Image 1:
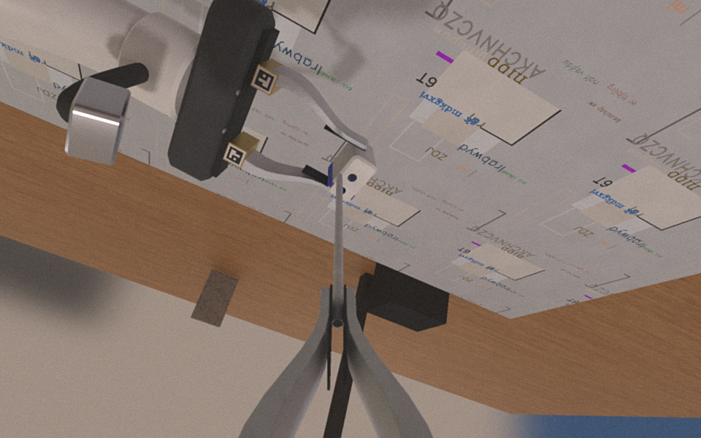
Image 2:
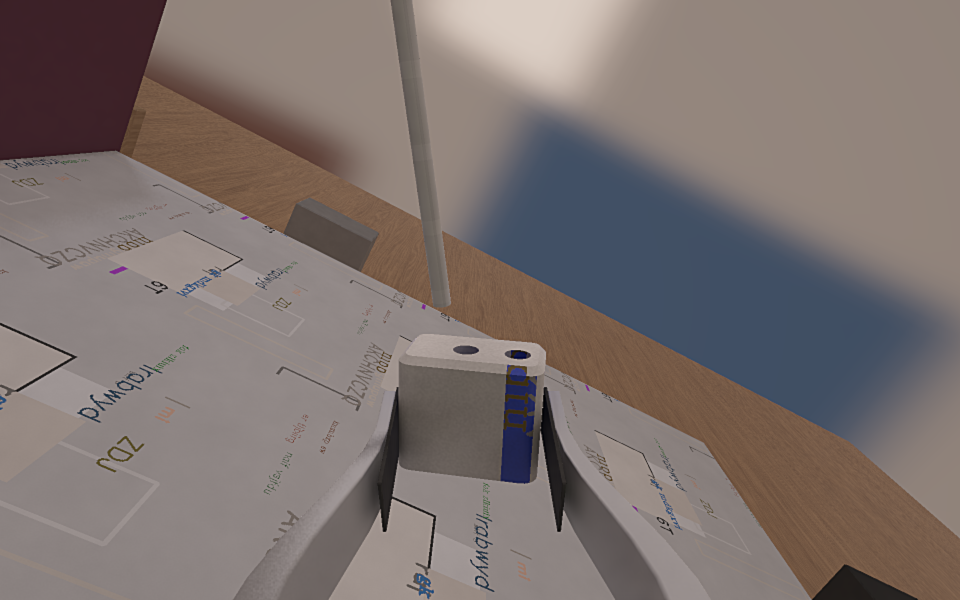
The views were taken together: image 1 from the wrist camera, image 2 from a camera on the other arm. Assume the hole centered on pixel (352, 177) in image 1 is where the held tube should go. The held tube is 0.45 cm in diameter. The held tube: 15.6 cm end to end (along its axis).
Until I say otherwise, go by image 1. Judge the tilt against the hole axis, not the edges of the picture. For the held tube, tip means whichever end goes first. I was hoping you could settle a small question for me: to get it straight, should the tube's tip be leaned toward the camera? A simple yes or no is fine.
Yes

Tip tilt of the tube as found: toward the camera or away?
As found, the tip is tilted 10° away from the camera.

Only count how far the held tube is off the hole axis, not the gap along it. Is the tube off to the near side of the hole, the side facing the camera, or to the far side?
near

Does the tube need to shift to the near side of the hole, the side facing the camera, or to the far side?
far

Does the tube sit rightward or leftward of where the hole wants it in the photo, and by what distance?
Leftward, 10 mm

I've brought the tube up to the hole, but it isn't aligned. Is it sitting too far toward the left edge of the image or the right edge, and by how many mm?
The left edge, 10 mm

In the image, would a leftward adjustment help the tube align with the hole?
No
